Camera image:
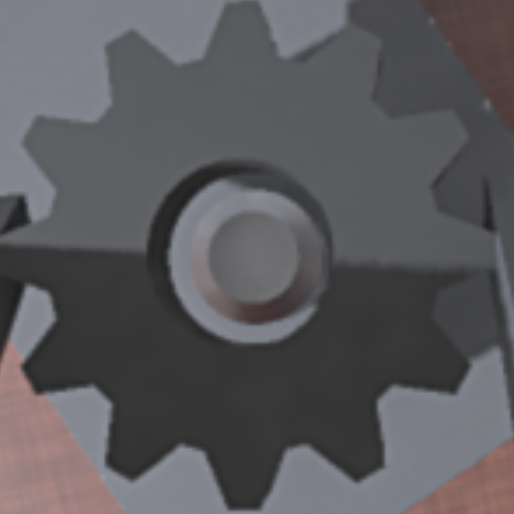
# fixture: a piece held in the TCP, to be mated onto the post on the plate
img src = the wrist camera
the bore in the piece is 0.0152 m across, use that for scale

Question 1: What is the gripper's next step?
It's lined up and straight, so slide it straight on.
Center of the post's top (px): (252, 256)
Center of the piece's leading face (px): (253, 257)
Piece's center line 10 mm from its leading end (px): (239, 253)
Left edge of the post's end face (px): (207, 256)
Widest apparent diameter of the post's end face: 92 px
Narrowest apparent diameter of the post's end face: 90 px
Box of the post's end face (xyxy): [207, 211, 298, 302]
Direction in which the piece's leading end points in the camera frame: [-0.09, 0.04, 1.00]
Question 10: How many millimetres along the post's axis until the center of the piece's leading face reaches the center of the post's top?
Can't tell exactly when looking along the axis: roughly 0 to 4 mm. A side view would settle it.
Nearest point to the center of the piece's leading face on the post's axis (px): (252, 256)
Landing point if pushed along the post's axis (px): (253, 257)
